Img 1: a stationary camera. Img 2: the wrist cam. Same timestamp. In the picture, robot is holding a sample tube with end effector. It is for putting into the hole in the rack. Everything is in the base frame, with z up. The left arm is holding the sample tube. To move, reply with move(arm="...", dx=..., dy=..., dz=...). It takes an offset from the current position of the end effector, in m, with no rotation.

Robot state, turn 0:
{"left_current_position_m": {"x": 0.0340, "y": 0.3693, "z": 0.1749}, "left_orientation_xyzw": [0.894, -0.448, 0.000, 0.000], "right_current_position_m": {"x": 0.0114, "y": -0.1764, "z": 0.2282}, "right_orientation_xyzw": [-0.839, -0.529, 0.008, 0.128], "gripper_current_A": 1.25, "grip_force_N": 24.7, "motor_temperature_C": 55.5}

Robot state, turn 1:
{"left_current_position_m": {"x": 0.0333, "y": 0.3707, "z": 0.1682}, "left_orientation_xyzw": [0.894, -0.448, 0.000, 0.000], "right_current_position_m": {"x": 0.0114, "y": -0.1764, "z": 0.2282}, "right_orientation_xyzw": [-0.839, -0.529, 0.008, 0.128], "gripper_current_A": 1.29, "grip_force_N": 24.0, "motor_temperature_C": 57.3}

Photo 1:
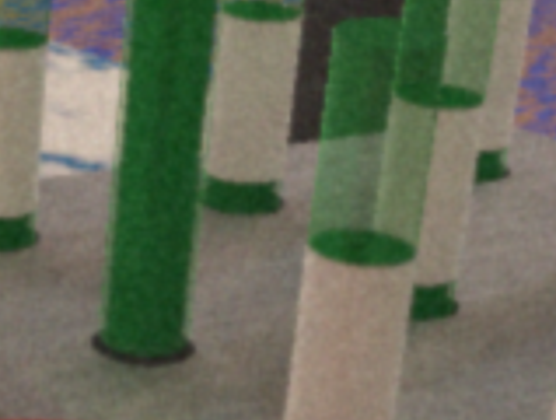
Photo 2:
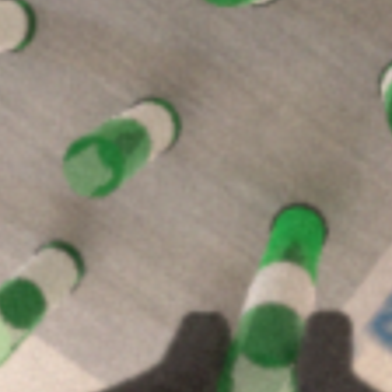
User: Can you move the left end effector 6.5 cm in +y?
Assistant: move(arm="left", dx=0.0000, dy=0.0650, dz=0.0000)

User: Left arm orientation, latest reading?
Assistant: [0.894, -0.448, 0.000, 0.000]

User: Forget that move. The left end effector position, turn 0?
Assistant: {"x": 0.0340, "y": 0.3693, "z": 0.1749}
